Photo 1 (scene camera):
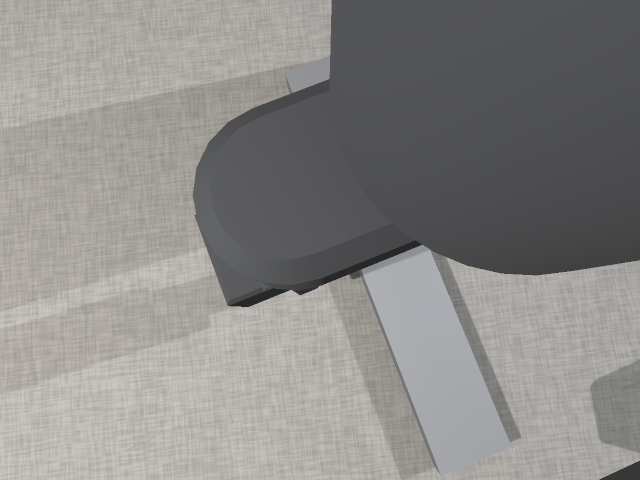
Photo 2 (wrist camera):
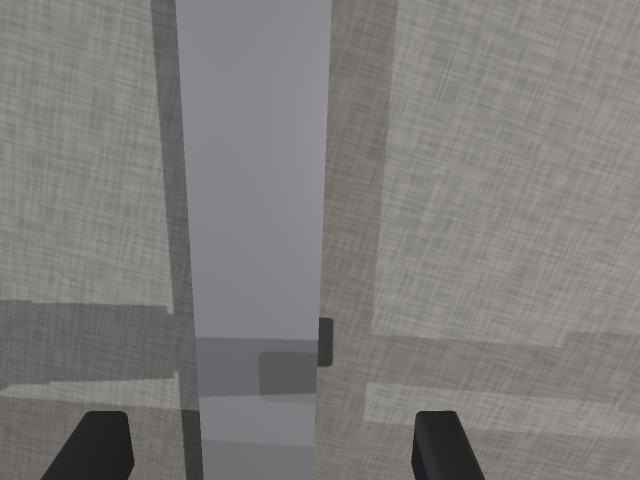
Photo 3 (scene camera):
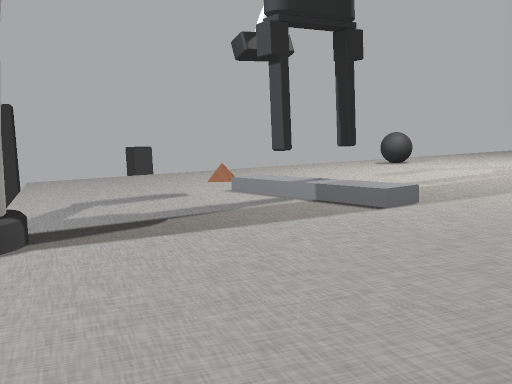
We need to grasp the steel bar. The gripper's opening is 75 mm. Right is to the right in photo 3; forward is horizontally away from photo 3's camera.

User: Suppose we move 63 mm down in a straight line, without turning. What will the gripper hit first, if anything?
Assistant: The table
